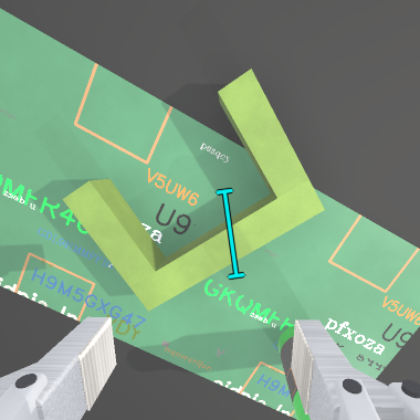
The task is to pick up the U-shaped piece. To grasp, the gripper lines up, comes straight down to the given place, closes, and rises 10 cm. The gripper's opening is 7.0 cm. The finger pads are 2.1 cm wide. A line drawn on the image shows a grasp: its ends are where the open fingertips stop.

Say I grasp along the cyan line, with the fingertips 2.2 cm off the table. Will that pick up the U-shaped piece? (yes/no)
yes
